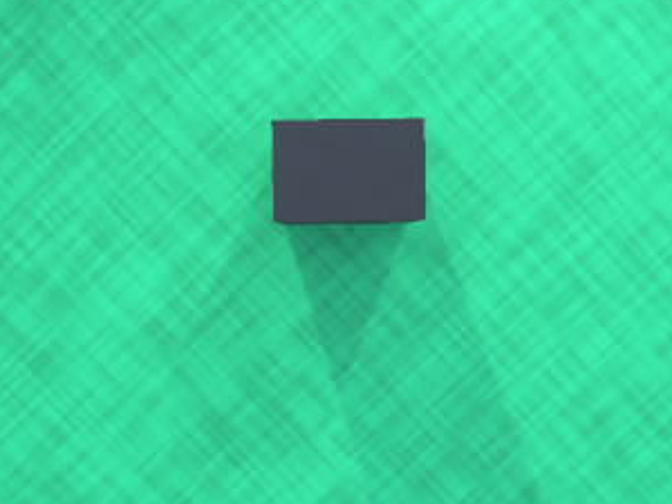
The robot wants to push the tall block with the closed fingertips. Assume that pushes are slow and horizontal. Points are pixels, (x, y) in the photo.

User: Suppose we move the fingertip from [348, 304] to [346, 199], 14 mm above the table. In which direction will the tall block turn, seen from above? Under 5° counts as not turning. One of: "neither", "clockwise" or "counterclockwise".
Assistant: neither

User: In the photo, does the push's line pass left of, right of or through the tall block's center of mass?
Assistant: Through it

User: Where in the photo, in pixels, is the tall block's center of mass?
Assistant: [346, 177]

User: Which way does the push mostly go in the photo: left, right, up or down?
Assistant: up
